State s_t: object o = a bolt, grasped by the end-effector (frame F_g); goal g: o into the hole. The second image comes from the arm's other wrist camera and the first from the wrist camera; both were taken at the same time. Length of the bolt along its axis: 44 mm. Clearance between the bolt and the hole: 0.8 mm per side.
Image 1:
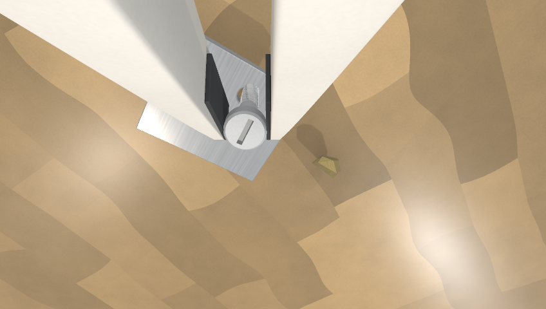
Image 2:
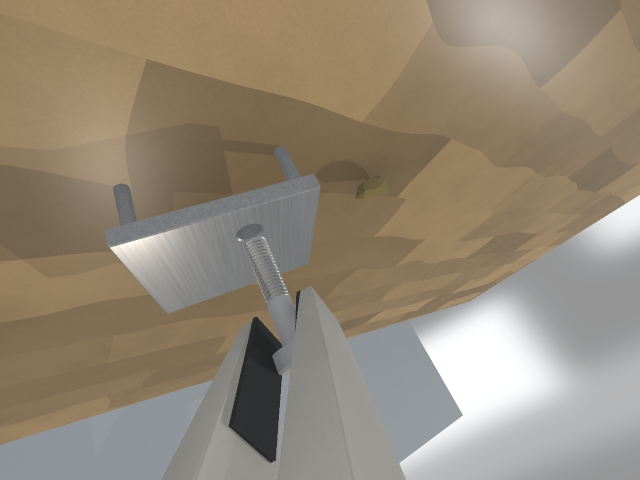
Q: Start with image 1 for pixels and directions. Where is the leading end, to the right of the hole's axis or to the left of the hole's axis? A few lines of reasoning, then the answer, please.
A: Leading end at [251, 91], hole at [246, 97]
Gap along the axis ≈ 8.6 mm
Pushed straight in, it lands at [251, 85]
Its miss has a component of 3.5 px right
Scale that way ≈ 2.02 px/mm
Offset = 3.5 / 2.02 = 1.7 mm
Answer: Right

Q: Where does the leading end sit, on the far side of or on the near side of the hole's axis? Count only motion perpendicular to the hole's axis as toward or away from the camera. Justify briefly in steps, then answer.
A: Image 1: leading end at [251, 91], hole at [246, 97]
Image 2: leading end at [255, 242], hole at [249, 232]
Let g be the gap along the axis, d the offset away from image 1's camera, and s the offset to the right in image 1
s ≈ 1.7 mm
In image 1 it looks -3.1 mm out along the axis: 0.34 g + 0.94 d - 0.01 s = -3.1
In image 2 it looks 3.7 mm out along the axis: 0.85 g + 0.52 d - 0.11 s = 3.7
Solving: g = 8.4 mm, d = -6.3 mm
Answer: Near side
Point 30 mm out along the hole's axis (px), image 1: [242, 121]
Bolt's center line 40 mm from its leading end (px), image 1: [245, 127]
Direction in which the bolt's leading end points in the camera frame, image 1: [-0.03, -0.50, 0.86]
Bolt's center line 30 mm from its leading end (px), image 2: [287, 321]
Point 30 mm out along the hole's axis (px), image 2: [278, 304]
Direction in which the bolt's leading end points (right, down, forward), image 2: [-0.41, -0.81, 0.43]
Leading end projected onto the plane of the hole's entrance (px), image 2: [247, 223]
